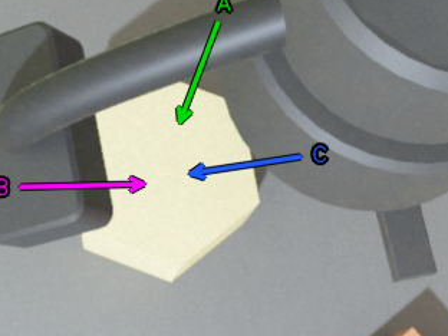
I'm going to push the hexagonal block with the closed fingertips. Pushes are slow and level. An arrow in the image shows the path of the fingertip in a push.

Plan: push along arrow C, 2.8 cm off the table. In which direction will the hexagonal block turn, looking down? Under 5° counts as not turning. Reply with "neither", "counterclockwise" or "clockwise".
neither
